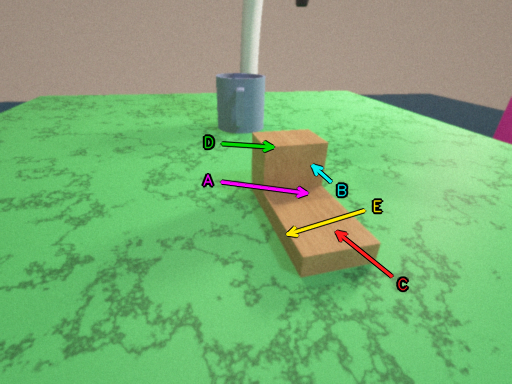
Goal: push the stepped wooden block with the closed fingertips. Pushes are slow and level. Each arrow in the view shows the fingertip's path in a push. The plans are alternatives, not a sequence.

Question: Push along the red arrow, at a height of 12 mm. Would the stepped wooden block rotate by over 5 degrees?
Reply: No

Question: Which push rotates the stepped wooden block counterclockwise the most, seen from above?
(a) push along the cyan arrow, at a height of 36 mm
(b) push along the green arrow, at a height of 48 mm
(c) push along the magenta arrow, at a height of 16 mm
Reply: (a)
